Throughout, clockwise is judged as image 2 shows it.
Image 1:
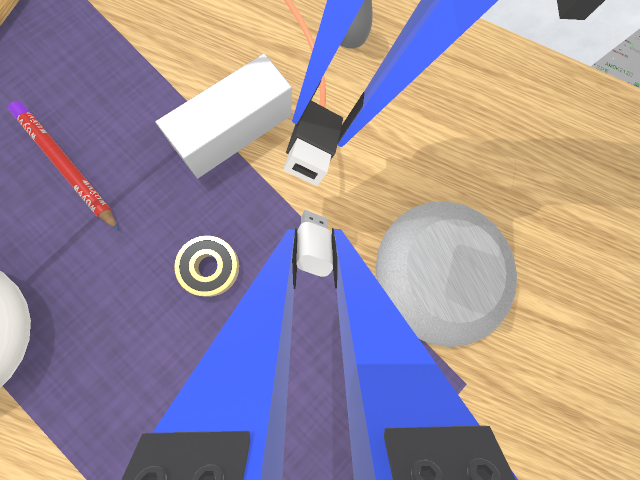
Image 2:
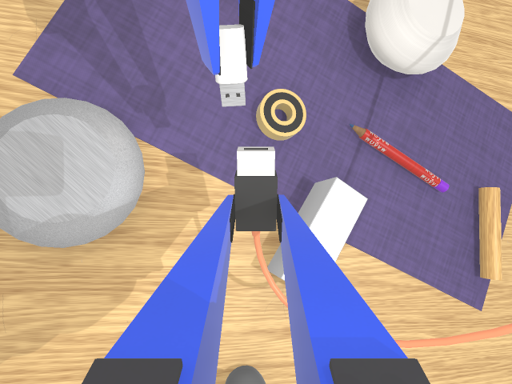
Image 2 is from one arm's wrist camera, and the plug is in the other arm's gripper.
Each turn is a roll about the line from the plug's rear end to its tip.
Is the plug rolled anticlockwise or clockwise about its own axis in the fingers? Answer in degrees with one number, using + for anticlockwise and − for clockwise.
-26
